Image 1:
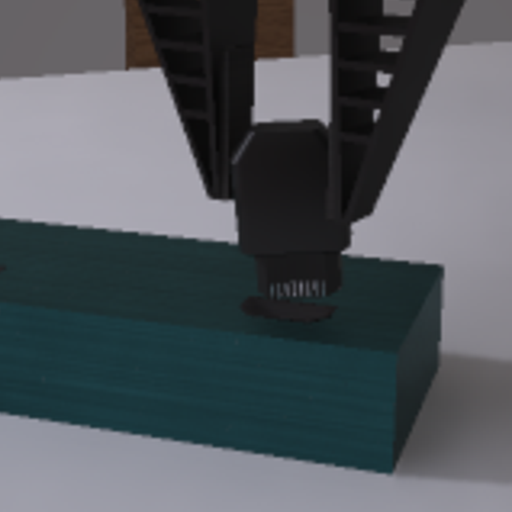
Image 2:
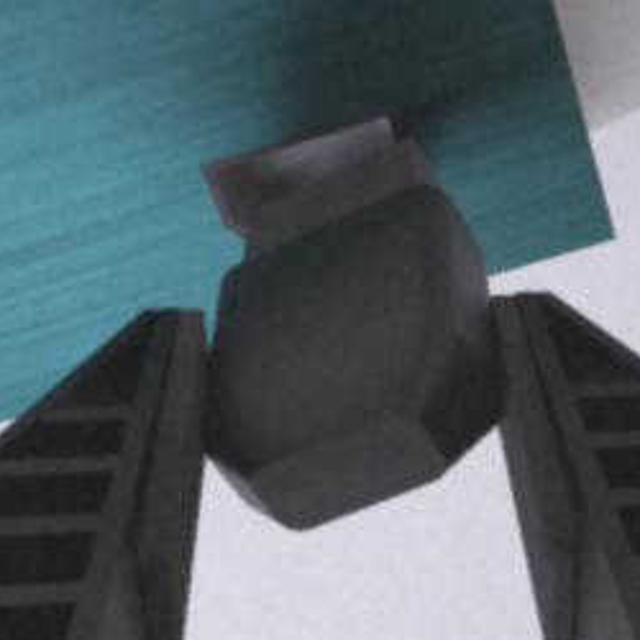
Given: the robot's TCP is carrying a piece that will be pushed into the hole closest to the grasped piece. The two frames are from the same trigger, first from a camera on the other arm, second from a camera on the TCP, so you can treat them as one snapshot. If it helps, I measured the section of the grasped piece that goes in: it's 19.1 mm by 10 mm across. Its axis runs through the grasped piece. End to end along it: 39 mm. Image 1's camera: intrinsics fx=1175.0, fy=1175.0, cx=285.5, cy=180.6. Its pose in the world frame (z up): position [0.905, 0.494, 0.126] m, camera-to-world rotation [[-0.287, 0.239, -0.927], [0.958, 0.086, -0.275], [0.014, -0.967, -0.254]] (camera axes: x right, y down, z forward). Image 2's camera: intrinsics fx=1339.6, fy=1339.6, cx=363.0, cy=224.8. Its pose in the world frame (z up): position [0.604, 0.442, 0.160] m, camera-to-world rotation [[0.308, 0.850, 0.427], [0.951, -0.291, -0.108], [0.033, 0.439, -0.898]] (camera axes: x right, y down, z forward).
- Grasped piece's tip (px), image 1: [300, 288]
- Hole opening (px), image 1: [285, 310]
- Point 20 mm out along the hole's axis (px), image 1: [287, 227]
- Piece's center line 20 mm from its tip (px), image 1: [292, 207]
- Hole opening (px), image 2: [314, 186]
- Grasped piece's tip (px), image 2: [353, 210]
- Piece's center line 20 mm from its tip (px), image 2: [350, 329]
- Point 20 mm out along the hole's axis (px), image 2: [314, 274]
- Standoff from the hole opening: 6.1 mm
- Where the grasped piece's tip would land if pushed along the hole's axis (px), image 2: [351, 186]
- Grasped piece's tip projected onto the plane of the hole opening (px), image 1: [300, 313]
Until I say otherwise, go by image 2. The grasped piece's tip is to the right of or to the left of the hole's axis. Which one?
Right
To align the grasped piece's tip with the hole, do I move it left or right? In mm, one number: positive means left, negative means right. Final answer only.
4.0
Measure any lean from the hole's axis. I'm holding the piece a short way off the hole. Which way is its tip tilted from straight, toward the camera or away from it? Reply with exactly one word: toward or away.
toward
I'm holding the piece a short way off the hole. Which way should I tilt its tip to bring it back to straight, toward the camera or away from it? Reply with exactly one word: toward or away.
away
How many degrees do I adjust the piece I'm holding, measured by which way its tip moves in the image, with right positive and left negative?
-2°
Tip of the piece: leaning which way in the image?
Right
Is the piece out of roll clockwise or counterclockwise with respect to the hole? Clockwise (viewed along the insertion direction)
Counterclockwise
